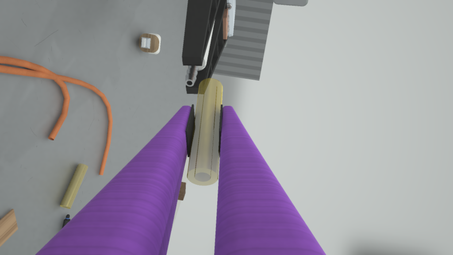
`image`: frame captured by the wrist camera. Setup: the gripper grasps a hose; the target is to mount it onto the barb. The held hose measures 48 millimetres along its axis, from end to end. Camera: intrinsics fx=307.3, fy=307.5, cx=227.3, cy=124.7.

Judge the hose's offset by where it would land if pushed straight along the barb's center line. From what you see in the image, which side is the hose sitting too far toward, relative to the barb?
The right
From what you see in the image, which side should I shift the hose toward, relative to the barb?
The left
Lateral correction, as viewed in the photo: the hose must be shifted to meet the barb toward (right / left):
Left
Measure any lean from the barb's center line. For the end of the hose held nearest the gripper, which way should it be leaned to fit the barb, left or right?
left
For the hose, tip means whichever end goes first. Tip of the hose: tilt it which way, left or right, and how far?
2° to the right
